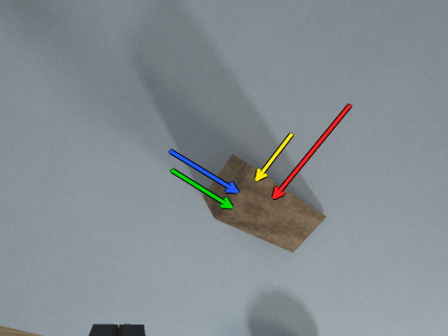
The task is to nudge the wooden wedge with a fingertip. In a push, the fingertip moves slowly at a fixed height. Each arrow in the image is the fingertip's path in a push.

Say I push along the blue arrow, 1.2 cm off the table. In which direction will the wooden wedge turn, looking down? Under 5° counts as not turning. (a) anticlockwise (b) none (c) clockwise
b
